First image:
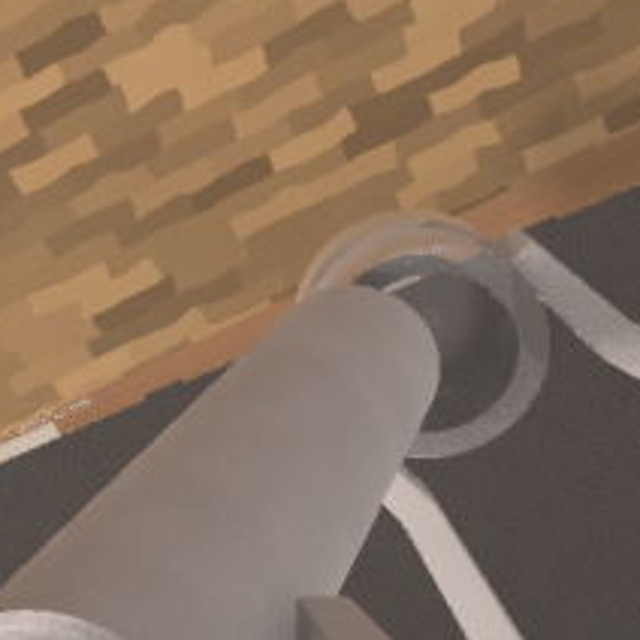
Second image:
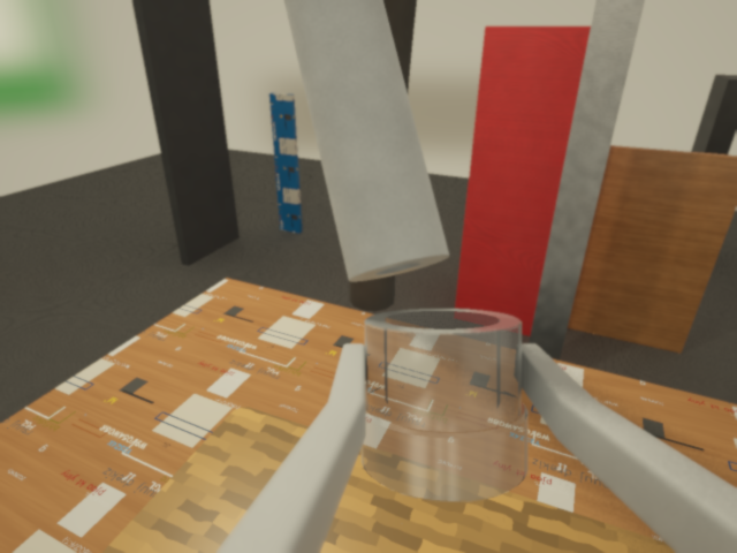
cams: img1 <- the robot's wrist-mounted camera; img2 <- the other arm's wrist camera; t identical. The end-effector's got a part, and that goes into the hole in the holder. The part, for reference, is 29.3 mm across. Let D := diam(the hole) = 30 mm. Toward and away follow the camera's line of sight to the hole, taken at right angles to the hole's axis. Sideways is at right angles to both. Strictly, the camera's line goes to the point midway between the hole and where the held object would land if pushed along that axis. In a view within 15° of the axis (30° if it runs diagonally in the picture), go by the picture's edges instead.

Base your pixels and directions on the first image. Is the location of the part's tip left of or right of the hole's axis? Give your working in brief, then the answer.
Tip at (350, 367), hole at (429, 354)
Gap along the axis ≈ 12.8 mm
Pushed straight in, it lands at (343, 350)
Its miss has a component of 74.0 px left
Scale that way ≈ 5.79 px/mm
Offset = 74.0 / 5.79 = 12.8 mm
Answer: left

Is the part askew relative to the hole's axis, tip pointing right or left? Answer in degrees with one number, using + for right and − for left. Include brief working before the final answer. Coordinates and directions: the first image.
Tip at (350, 367)
50 mm back along its center line: (283, 458)
If it were straight, that would be at (386, 454)
The difference has a component of 93.0 px left
At about 7.37 px/mm, that's 93.0 / 7.37 = 12.6 mm
Its rear end leans asin(12.6 / 50) = 15° that way, so its tip points right
Answer: 15

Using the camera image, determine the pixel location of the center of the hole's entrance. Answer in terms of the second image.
(440, 319)

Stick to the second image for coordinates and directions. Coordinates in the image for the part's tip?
(398, 268)

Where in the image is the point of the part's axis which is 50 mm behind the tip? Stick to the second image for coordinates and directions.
(358, 106)

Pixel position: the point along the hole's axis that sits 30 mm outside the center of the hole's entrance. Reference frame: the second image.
(439, 203)

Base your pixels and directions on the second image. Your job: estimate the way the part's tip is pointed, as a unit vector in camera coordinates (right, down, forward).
[0.23, 0.97, -0.12]

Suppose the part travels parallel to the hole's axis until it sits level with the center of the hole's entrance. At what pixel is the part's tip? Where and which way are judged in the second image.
(399, 313)

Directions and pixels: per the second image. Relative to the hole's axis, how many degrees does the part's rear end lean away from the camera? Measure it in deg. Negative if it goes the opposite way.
9

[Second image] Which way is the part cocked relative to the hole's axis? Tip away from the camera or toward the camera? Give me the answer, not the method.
toward
